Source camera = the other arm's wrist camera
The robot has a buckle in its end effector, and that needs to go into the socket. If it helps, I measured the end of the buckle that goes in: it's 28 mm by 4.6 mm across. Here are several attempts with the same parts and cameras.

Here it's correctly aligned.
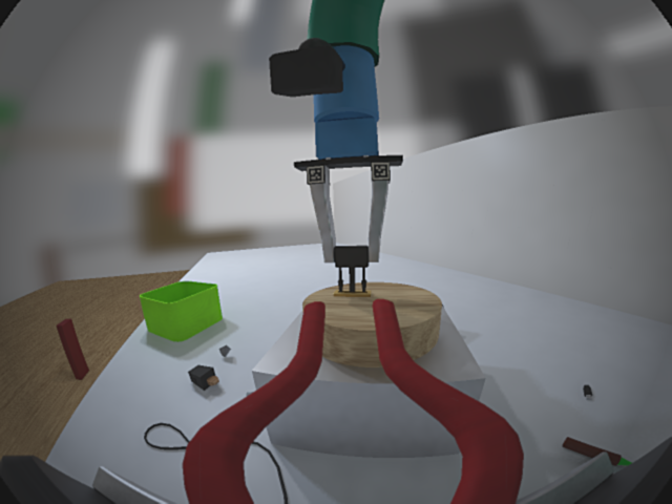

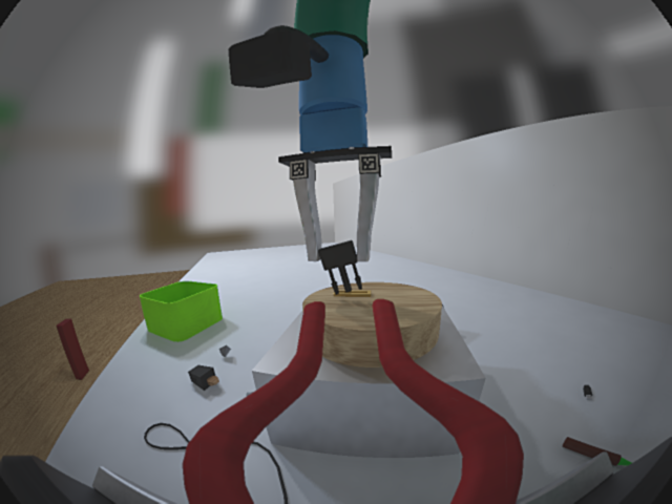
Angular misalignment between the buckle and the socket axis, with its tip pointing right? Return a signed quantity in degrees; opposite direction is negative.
15
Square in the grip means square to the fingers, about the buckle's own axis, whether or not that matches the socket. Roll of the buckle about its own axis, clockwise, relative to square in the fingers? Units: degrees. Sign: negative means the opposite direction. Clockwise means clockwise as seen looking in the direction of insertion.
0
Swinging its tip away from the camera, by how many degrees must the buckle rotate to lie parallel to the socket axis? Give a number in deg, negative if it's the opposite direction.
-1
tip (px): (349, 291)

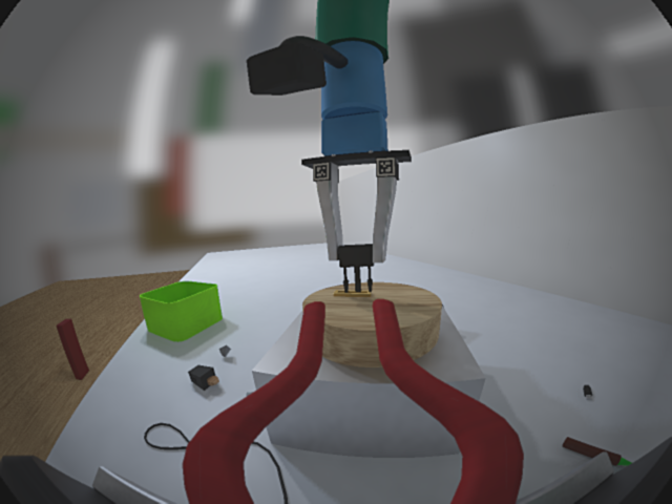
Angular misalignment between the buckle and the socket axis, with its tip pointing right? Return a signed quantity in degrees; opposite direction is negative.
2
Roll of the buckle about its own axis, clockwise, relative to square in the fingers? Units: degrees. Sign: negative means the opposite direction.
-12
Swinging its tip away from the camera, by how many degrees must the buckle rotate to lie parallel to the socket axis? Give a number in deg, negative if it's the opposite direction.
-1
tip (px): (358, 291)

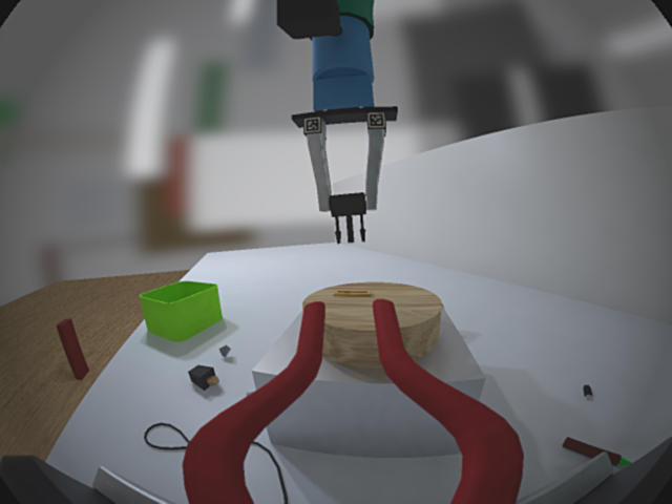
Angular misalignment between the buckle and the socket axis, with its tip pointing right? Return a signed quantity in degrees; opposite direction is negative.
3
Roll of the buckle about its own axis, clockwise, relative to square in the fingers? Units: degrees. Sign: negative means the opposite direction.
0
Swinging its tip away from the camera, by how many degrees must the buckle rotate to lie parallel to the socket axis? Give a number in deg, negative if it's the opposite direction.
3
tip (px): (351, 242)

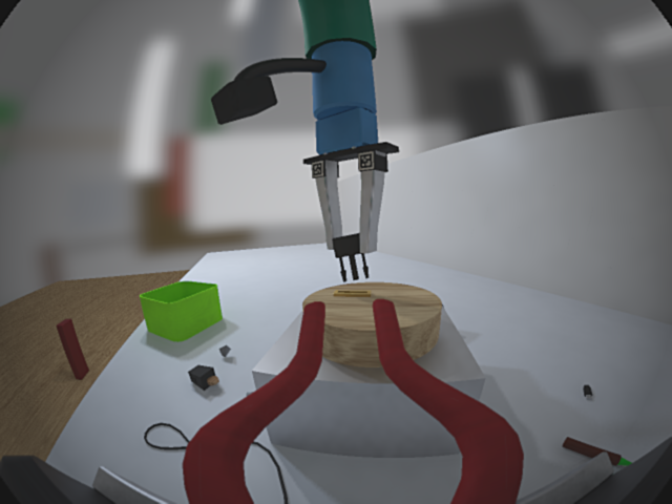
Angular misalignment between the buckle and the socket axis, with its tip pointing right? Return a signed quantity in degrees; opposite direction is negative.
9
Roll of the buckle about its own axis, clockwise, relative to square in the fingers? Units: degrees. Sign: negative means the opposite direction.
-26
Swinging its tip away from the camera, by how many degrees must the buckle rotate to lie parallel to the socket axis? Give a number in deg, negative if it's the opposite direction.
8
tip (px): (356, 280)

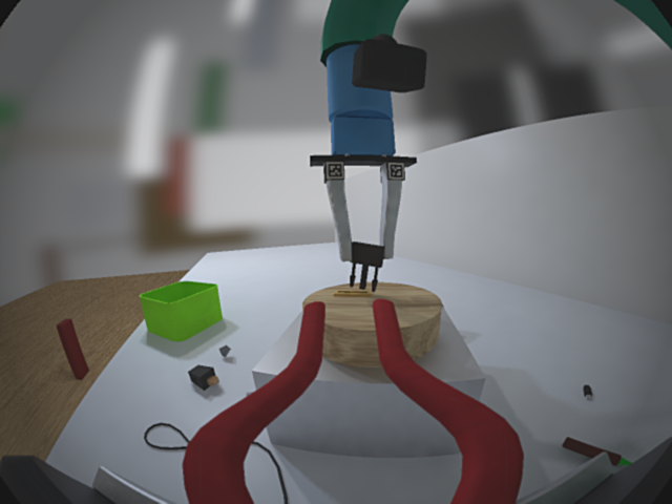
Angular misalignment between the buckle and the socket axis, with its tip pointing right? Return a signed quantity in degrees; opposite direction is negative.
-8
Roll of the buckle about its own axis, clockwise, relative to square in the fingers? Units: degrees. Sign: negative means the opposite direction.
29
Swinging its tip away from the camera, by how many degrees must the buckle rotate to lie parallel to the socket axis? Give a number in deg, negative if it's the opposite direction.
-3
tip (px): (362, 289)

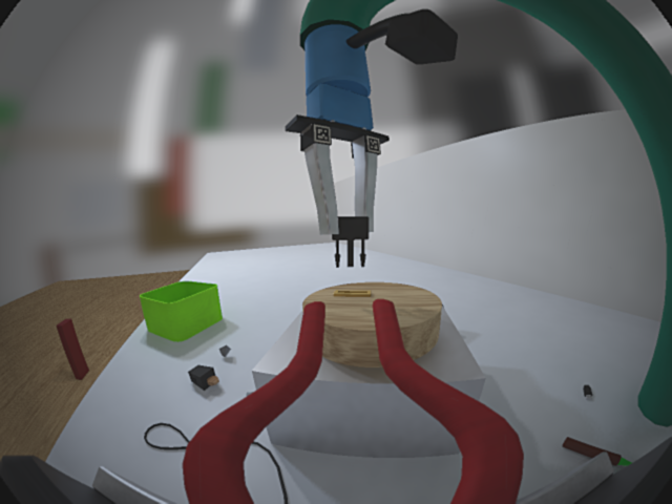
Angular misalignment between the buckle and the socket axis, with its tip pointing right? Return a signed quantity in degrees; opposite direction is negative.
-2
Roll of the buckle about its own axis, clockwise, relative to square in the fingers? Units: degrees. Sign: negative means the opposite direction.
31
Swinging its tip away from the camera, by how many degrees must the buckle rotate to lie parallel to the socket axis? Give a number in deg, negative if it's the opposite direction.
-5
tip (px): (350, 266)

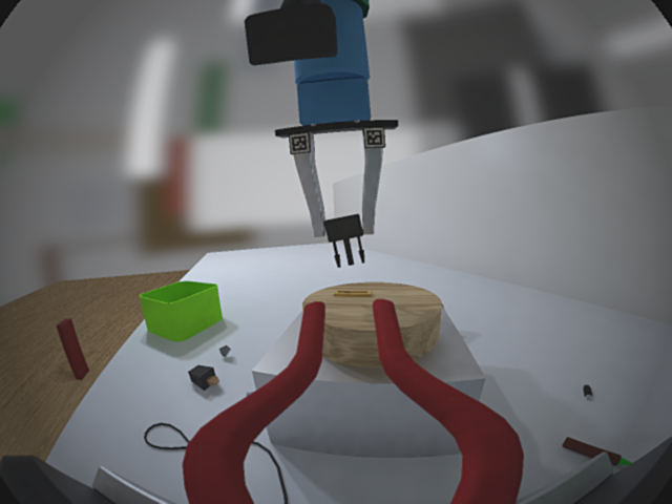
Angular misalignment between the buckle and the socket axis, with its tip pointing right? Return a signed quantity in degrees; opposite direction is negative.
10
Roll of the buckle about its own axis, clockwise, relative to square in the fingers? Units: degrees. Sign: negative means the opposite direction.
0
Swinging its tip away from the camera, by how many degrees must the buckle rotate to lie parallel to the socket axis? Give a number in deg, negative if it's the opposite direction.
-4
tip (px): (351, 264)
